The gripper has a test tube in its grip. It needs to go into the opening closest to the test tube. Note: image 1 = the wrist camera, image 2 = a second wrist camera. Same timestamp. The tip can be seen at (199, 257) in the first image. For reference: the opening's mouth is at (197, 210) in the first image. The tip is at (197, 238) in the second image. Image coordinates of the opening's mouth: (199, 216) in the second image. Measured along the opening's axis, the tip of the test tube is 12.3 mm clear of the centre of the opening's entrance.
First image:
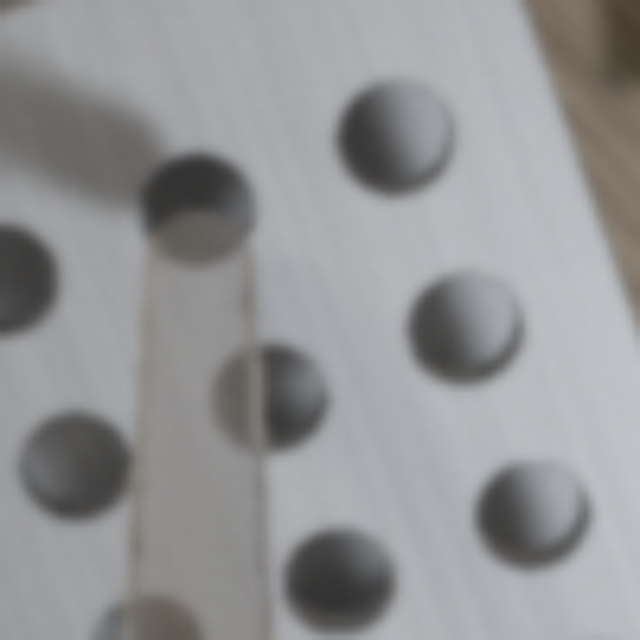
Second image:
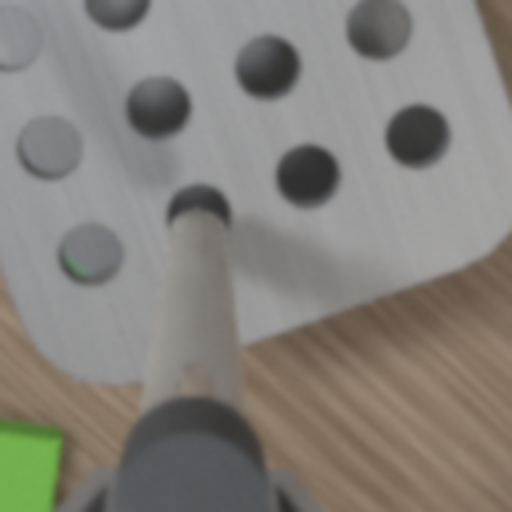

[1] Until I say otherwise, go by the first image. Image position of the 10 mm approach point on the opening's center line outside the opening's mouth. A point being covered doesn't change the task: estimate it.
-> (196, 241)

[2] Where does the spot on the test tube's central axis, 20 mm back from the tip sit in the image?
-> (199, 374)

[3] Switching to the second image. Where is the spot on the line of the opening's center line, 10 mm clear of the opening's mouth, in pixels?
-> (199, 238)

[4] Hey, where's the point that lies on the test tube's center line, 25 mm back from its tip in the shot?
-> (196, 275)

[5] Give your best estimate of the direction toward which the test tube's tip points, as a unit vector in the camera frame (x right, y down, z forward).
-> [0.01, 0.05, 1.00]

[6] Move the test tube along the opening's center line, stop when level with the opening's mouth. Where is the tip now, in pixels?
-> (197, 212)

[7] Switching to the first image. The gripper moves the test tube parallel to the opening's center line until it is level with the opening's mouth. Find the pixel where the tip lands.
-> (200, 218)

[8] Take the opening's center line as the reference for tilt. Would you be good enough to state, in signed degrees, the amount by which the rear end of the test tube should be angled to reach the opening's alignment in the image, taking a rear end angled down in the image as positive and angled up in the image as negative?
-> -8°

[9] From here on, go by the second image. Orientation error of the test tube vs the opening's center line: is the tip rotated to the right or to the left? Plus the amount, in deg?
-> 0°
